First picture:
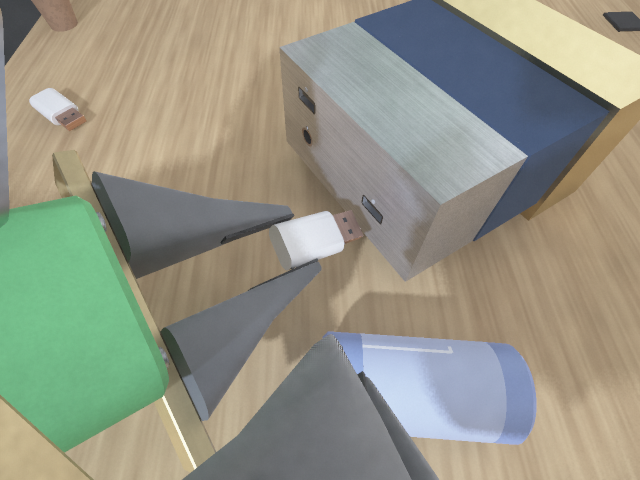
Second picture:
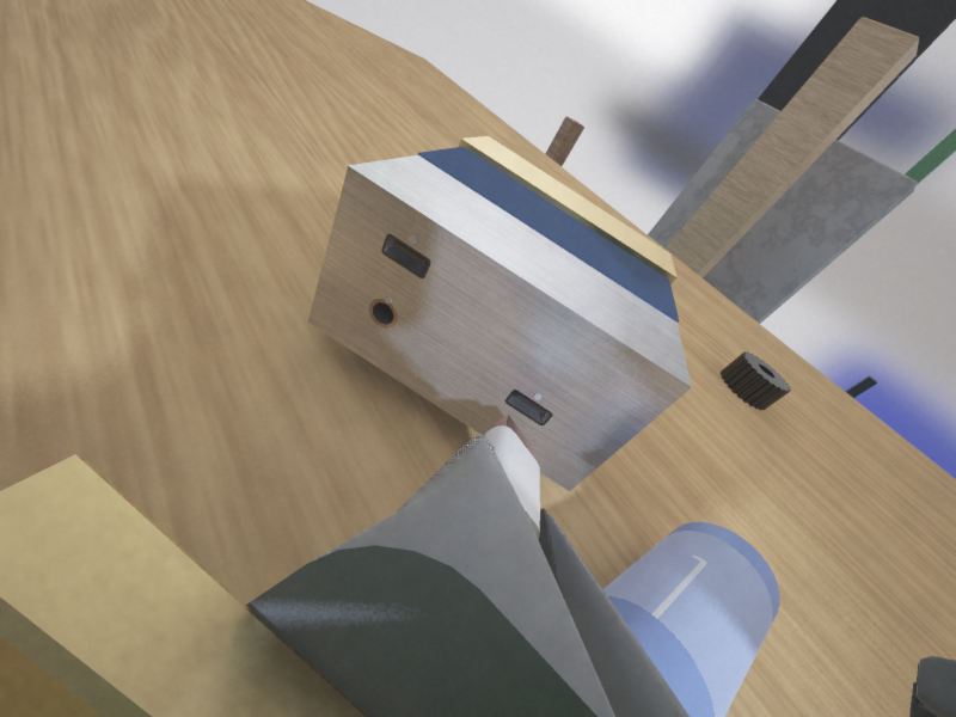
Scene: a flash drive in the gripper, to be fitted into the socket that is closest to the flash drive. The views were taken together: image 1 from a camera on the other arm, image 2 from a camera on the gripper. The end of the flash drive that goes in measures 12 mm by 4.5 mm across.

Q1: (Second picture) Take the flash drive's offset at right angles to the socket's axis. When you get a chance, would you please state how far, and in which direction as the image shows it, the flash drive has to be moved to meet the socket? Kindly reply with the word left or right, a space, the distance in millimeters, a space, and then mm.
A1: right 1.2 mm
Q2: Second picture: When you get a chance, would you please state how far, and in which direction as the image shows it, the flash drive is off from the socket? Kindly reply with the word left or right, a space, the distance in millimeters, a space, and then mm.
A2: left 1.2 mm
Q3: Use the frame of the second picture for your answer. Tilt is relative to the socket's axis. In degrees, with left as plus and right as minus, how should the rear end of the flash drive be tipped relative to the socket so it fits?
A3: +6°
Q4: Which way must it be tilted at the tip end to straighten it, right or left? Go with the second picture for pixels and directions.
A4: right
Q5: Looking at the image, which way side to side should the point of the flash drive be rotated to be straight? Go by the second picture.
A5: Right
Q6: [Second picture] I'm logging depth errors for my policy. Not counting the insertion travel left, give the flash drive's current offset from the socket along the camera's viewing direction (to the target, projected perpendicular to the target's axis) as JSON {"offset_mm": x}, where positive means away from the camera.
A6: {"offset_mm": 4.5}
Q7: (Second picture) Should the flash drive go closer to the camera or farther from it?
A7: Closer
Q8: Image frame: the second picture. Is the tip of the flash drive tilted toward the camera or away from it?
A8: away
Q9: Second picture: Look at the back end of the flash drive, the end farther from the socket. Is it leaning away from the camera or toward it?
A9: Toward it
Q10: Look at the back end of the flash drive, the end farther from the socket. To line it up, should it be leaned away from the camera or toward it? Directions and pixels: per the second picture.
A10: Away
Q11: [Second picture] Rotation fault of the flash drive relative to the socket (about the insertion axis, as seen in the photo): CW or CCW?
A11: CW
